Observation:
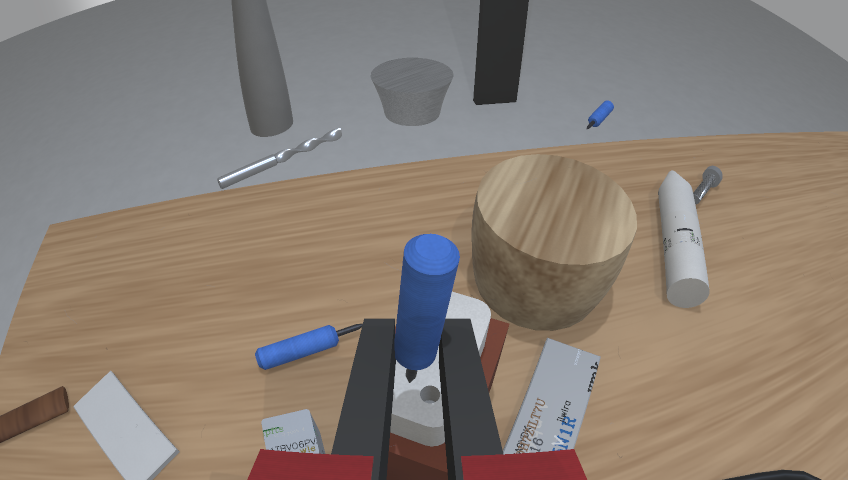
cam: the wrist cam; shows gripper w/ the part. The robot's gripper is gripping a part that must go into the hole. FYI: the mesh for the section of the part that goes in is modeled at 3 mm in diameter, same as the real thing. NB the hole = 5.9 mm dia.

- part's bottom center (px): [409, 382]
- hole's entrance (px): [430, 394]
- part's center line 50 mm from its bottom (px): [430, 264]
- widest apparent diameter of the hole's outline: 20 px
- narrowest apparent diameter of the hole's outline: 18 px
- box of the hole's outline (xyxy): [420, 385, 440, 403]
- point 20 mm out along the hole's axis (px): [431, 361]
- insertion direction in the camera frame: [0.00, 0.70, 0.72]
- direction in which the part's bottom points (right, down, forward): [-0.09, 0.70, 0.71]
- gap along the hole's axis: 8 mm
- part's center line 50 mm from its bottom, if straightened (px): [406, 265]
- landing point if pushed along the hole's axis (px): [410, 394]
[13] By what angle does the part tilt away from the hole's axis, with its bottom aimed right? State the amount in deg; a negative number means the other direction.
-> -5
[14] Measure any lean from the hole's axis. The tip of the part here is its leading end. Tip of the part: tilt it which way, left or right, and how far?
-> 5° to the right
